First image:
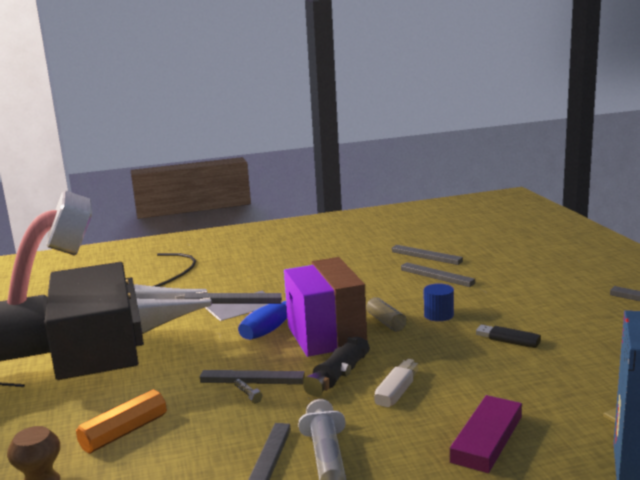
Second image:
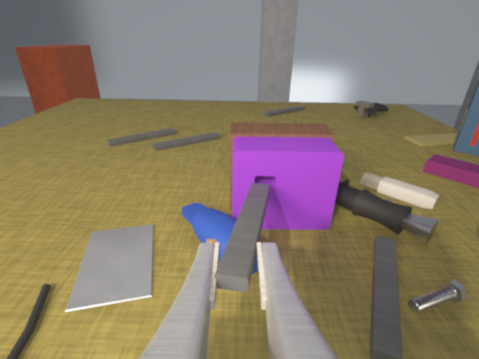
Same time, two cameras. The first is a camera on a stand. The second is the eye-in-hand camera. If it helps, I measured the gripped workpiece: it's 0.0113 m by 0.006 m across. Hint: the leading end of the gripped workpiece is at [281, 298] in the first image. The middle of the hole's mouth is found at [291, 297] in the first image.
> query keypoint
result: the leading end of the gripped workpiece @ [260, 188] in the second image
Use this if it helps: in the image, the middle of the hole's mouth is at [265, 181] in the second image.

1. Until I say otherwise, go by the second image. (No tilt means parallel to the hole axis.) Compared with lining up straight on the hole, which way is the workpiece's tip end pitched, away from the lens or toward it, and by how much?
Away from the lens, 8°
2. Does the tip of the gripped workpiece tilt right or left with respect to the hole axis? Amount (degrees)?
Right, 10°
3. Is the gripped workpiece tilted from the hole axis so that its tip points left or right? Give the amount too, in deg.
Right, 10°
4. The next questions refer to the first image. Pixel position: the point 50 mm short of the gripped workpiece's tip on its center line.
[222, 298]
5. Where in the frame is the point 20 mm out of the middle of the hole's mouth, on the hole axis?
[268, 301]
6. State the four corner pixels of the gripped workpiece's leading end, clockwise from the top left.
[281, 292], [281, 297], [281, 304], [281, 299]
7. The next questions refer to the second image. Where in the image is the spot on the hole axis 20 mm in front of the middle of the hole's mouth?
[268, 198]
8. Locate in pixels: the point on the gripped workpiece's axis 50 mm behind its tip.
[246, 233]
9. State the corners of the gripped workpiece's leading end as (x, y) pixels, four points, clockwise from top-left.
[251, 182], [270, 184], [270, 193], [250, 192]
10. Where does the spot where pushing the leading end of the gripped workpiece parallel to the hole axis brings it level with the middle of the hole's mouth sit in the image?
[259, 182]
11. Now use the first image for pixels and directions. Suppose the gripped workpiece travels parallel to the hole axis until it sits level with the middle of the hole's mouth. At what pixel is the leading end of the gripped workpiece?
[290, 296]
